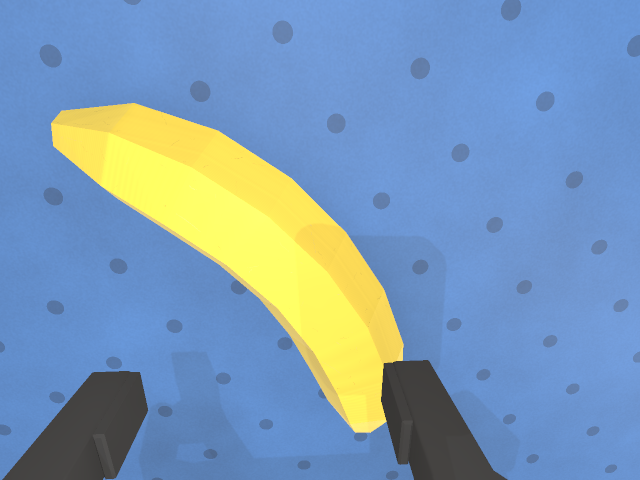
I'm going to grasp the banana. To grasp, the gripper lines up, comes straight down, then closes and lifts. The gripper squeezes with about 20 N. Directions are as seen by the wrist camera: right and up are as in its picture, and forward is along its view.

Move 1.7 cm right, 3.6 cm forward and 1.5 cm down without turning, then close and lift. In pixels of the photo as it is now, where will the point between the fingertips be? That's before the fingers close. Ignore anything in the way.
(329, 388)

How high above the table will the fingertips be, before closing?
0.8 cm

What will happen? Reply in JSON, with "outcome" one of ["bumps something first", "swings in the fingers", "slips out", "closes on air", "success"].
{"outcome": "success"}

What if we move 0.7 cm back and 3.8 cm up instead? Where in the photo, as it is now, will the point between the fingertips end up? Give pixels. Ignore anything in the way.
(261, 232)
